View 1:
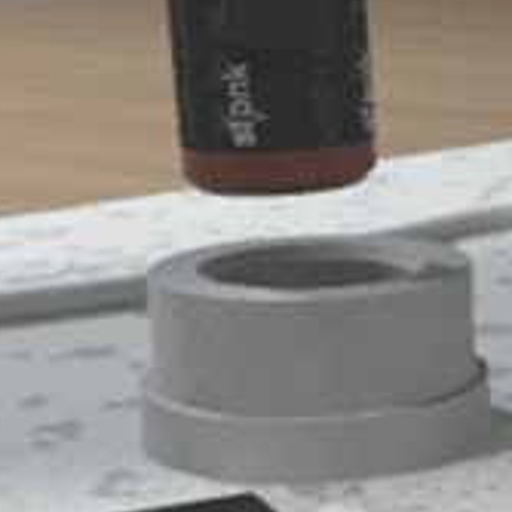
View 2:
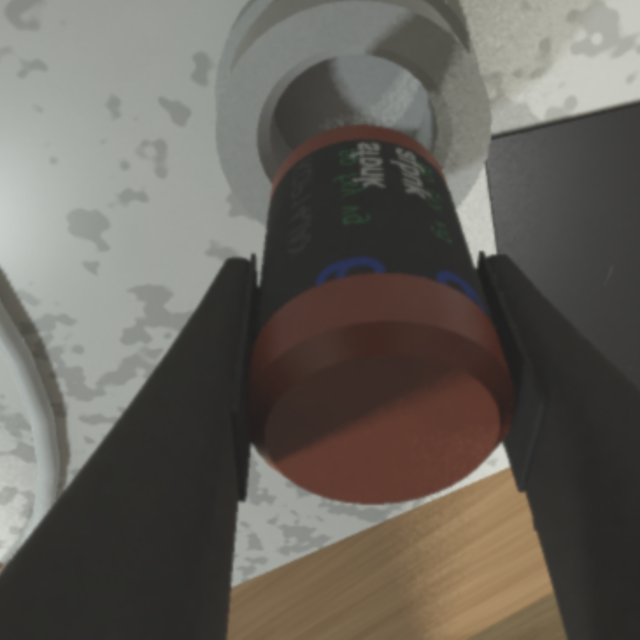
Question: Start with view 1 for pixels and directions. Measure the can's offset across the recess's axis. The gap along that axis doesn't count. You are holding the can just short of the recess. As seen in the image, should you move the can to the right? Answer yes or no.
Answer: Yes
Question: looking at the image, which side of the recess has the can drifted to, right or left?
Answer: left
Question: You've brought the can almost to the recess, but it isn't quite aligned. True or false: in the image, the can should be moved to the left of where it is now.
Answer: False
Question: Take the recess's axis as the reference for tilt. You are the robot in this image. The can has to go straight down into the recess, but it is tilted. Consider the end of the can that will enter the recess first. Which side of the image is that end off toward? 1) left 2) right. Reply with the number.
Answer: 2
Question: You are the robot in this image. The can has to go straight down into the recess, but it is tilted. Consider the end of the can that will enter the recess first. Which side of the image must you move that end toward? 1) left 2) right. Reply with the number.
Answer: 1
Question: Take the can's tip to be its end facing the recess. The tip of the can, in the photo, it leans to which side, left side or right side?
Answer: right
